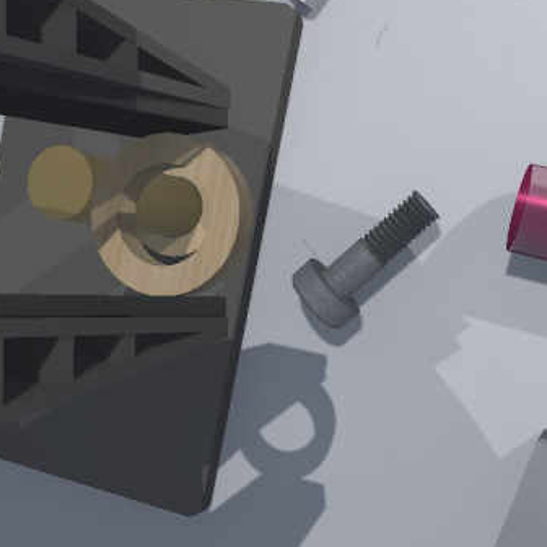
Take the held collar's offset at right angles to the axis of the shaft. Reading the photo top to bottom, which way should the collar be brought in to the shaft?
Toward the top
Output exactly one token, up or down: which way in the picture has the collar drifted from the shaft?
down
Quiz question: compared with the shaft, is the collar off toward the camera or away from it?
Toward it
